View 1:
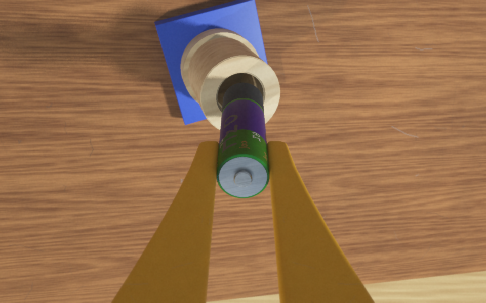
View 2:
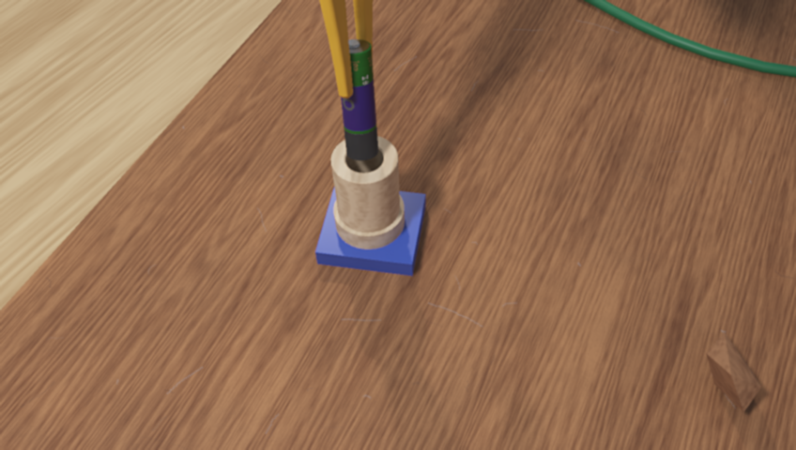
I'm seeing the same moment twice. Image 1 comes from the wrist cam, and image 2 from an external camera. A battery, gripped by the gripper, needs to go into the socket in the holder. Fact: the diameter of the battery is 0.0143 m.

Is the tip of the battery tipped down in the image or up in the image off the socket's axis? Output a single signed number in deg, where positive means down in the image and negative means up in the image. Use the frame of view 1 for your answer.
-6
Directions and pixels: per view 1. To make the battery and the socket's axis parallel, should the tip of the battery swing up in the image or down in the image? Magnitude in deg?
6° down
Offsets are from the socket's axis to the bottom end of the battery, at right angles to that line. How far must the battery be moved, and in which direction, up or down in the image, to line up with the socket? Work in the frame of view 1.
0.8 mm up
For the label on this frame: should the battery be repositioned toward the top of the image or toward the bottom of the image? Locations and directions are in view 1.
Top
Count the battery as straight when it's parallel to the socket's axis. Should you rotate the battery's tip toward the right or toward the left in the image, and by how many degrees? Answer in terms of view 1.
Toward the left, 13°
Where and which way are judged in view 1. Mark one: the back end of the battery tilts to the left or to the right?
left
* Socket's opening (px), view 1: x=241, y=96
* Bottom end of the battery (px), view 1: x=243, y=100
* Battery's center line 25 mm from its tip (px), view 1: x=243, y=133
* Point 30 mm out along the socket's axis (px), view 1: x=262, y=124
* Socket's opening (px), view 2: x=364, y=157
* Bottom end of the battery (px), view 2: x=362, y=152
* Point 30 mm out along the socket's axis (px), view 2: x=360, y=107
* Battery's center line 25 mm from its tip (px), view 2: x=358, y=101
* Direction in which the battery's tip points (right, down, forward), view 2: [0.04, 0.79, 0.61]
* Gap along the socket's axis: 3.2 mm
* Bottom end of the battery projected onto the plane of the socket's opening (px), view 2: x=362, y=157
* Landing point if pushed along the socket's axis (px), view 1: x=241, y=98
